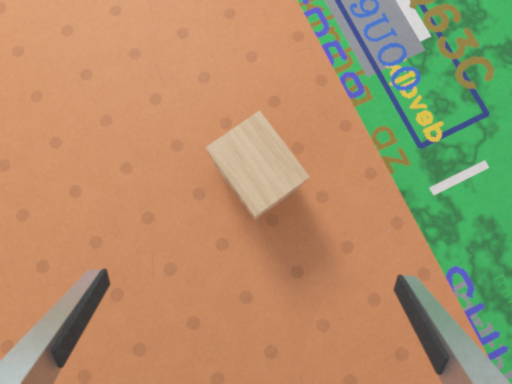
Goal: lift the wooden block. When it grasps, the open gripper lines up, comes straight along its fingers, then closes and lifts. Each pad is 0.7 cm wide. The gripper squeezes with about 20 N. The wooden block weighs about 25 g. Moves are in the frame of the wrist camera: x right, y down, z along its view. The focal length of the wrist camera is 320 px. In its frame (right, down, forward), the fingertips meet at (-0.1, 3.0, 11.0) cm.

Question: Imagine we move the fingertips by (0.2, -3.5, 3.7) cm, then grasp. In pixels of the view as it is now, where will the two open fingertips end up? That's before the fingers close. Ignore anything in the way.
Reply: (151, 178) and (365, 182)

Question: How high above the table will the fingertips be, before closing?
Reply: 3.0 cm

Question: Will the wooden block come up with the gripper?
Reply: Yes
